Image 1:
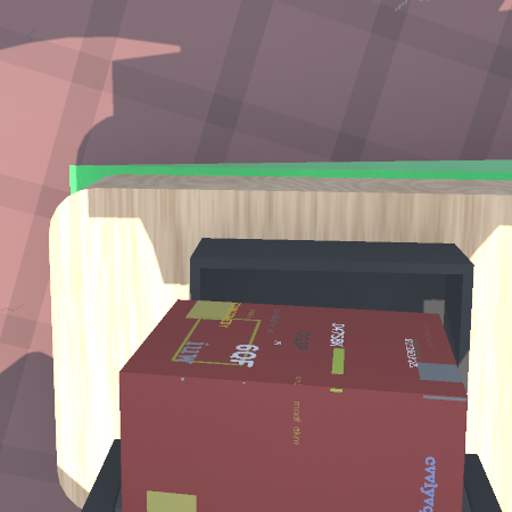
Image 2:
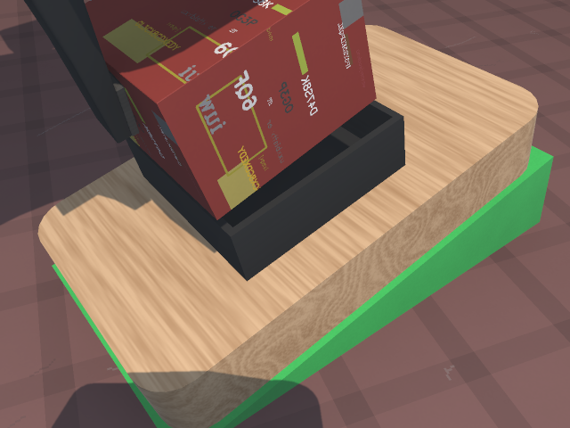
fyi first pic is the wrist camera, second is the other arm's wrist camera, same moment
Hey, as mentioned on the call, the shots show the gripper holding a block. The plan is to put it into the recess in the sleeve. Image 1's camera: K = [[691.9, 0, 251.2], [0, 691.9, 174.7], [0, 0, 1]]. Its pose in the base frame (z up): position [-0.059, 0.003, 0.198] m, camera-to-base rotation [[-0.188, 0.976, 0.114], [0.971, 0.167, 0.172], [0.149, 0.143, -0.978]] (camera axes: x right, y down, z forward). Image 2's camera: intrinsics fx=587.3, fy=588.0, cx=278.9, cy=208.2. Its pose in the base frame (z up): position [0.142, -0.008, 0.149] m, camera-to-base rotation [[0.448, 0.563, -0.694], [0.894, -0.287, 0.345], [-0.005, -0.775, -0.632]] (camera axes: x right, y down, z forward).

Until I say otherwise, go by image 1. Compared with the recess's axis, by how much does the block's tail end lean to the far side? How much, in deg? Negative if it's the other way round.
-1
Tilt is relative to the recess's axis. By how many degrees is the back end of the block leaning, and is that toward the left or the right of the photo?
5°, toward the left.
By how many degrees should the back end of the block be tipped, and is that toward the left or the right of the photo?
5°, toward the right.
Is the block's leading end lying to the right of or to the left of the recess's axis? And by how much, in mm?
Left, 5.6 mm
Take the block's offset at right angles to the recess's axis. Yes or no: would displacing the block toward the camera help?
Yes
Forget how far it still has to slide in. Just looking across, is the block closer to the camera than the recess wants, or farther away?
farther away
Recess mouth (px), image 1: [327, 394]
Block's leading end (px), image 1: [302, 428]
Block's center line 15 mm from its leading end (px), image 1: [296, 467]
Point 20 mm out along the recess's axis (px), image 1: [331, 441]
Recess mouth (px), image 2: [256, 125]
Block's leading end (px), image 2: [241, 114]
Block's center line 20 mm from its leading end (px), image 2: [218, 56]
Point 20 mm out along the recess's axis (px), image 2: [241, 68]
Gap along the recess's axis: 9.2 mm
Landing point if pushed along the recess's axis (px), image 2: [248, 139]
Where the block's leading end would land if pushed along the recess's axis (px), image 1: [302, 407]
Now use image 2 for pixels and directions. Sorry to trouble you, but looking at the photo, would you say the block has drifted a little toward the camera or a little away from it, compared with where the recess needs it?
toward
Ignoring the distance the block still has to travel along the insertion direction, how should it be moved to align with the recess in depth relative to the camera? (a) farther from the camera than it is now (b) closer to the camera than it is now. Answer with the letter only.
a
